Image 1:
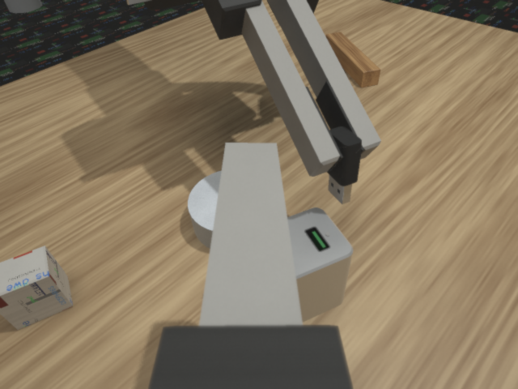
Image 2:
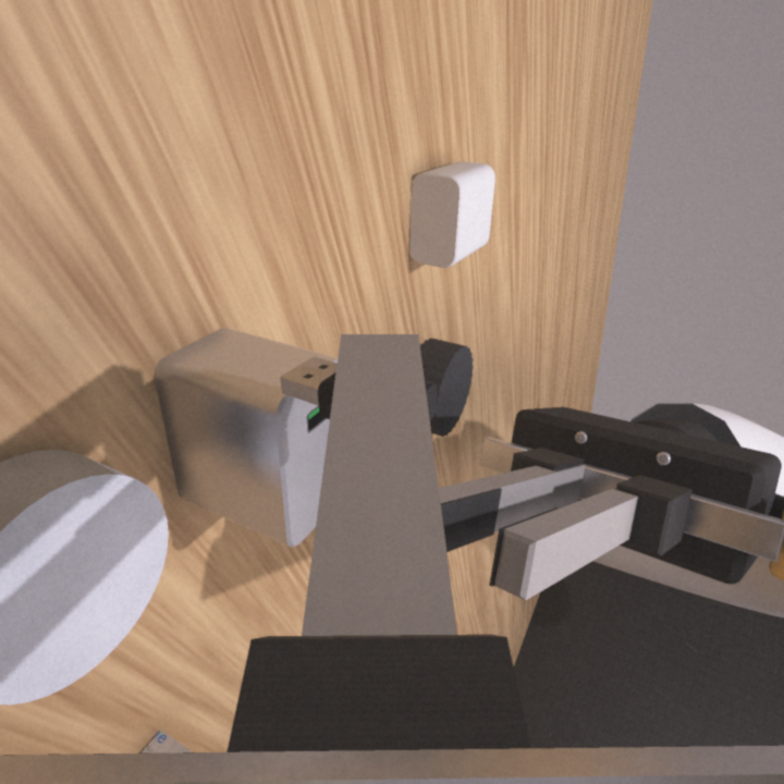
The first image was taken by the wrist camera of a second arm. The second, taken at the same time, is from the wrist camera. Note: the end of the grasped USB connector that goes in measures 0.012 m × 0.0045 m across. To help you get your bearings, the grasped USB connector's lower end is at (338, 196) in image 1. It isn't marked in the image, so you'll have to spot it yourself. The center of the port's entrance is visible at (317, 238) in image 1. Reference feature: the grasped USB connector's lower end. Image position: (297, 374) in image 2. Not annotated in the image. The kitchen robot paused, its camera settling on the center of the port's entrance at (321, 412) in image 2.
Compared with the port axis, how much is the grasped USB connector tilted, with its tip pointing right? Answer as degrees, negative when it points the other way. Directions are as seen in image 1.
1
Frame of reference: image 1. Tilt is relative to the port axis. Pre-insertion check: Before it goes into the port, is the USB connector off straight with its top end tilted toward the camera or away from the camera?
Its top end is tilted 5° away from the camera.
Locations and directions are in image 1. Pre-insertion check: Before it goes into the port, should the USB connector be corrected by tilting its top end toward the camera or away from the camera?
Its top end should be tilted 5° toward the camera.
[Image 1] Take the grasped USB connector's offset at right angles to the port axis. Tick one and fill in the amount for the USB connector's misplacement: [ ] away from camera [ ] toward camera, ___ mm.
Away from camera, 24 mm
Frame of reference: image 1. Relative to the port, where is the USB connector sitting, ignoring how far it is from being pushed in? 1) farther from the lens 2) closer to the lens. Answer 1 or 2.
1
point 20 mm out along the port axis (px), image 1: (319, 208)
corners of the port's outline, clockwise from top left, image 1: (304, 230), (315, 226), (329, 247), (319, 251)
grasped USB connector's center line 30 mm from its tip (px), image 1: (344, 141)
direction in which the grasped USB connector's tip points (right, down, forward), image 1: [0.05, 0.76, 0.65]
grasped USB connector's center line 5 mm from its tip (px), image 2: (314, 379)
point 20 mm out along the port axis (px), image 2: (386, 433)
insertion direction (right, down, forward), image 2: [-0.88, -0.25, 0.41]
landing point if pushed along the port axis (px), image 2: (282, 369)
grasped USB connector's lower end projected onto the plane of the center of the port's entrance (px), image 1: (337, 202)
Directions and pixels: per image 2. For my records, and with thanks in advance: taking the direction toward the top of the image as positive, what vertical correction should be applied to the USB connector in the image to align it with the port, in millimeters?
-7 mm
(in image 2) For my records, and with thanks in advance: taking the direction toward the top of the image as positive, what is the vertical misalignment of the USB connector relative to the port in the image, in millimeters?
+7 mm
